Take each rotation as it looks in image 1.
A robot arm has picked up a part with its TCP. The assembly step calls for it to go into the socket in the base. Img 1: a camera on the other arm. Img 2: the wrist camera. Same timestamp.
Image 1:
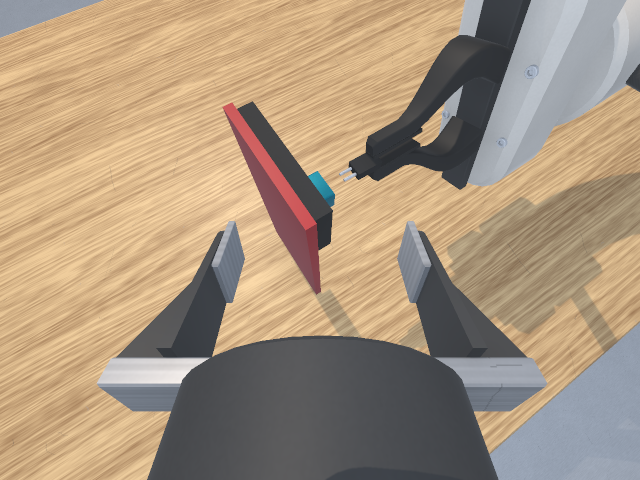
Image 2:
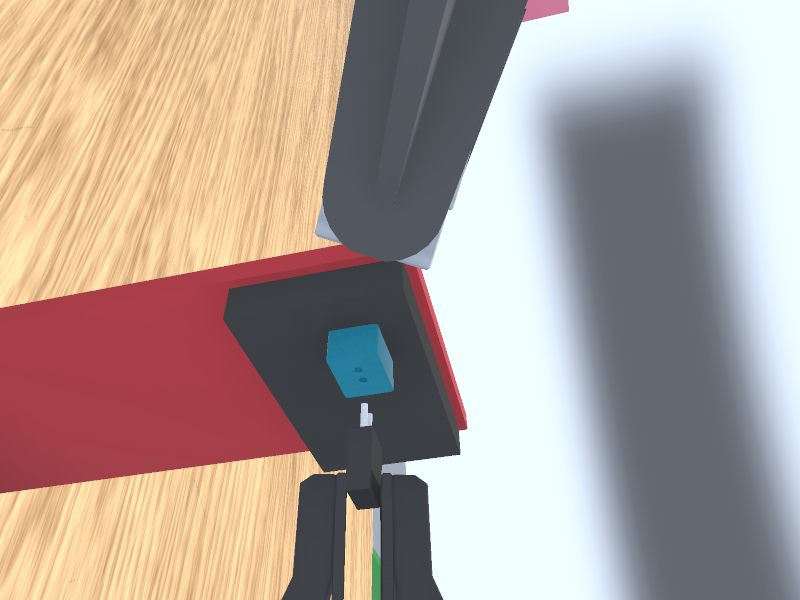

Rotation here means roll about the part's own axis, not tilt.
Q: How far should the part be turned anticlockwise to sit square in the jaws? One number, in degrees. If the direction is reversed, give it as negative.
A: 15
